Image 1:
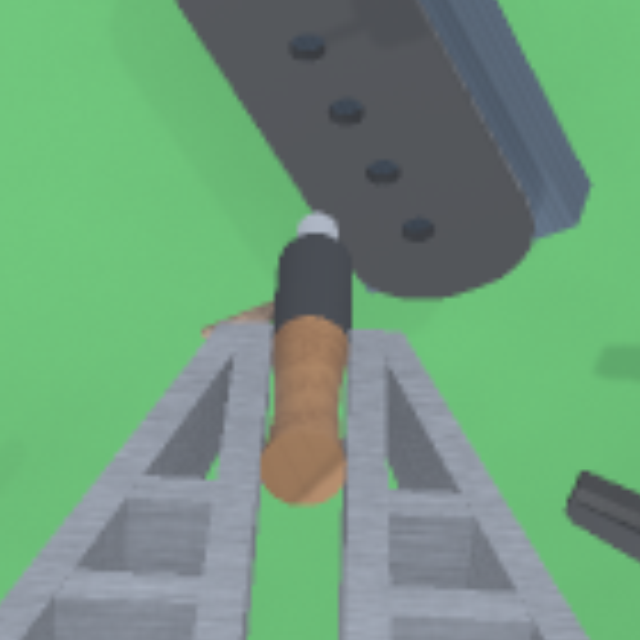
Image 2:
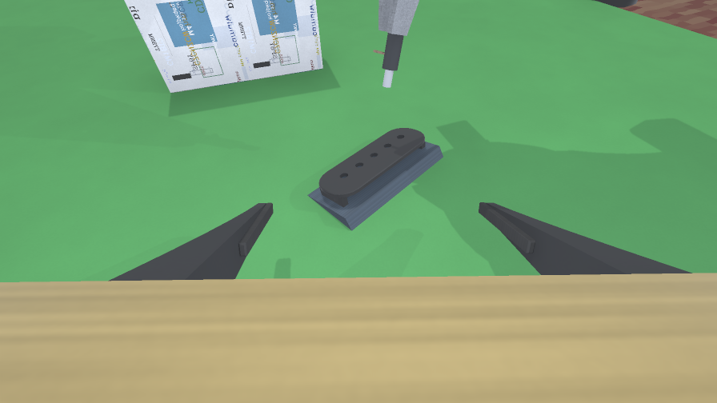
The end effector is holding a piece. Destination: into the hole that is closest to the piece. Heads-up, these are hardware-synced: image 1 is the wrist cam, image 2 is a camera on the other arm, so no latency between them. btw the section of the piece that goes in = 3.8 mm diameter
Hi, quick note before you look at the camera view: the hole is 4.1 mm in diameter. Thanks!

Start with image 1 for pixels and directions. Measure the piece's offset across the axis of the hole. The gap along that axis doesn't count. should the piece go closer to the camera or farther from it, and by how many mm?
farther from the camera, 3 mm
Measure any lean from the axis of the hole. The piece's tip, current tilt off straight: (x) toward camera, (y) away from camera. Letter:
y
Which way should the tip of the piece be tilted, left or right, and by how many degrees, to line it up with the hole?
Left, 2 degrees
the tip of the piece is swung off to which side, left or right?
right
